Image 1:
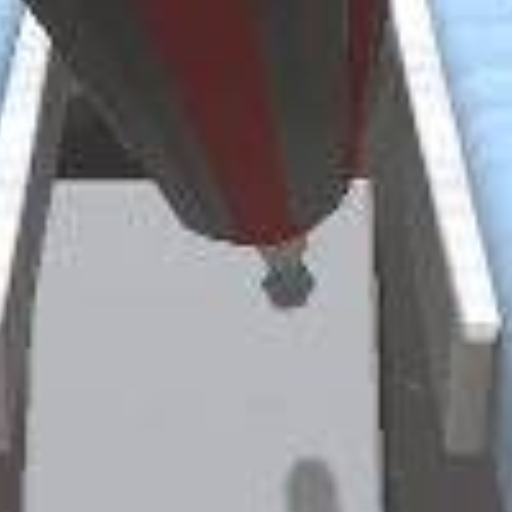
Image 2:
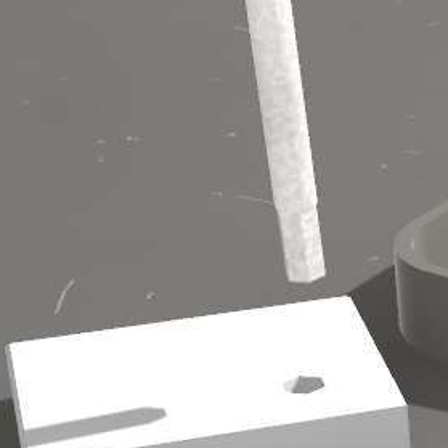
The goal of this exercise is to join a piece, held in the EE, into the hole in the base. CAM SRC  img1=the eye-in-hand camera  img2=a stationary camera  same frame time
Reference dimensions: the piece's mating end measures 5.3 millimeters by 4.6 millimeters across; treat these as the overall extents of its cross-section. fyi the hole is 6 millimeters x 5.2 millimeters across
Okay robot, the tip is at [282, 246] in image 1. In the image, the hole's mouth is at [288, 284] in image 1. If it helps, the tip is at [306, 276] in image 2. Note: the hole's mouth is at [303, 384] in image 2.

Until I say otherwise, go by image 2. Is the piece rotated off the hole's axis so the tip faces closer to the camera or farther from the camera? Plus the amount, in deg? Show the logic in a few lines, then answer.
If it were straight, the piece would be seen about 68° from end-on
It's seen about 68° from end-on
Its rear end leans 68 - 68 = 0°
So: 0°

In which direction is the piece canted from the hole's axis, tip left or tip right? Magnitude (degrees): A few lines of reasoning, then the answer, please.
Tip at [306, 276]
30 mm back along its center line: [274, 50]
If it were straight, that would be at [284, 49]
The difference has a component of 9.4 px left
At about 8.3 px/mm, that's 9.4 / 8.3 = 1.1 mm
Its rear end leans asin(1.1 / 30) = 2° that way, so its tip points right
So: Right, 2°
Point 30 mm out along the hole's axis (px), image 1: [278, 239]
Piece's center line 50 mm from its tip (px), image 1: [261, 163]
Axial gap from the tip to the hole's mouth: 14.9 mm
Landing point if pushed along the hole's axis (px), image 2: [316, 382]
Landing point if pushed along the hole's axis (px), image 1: [287, 268]

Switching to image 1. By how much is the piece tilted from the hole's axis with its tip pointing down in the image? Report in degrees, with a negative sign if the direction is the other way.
-2

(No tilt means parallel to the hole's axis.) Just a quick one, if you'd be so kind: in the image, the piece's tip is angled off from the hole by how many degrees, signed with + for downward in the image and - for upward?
-2°

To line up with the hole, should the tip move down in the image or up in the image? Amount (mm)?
Down, 1.7 mm

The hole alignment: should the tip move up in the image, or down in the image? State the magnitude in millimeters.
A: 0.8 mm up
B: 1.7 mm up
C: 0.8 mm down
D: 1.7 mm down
D
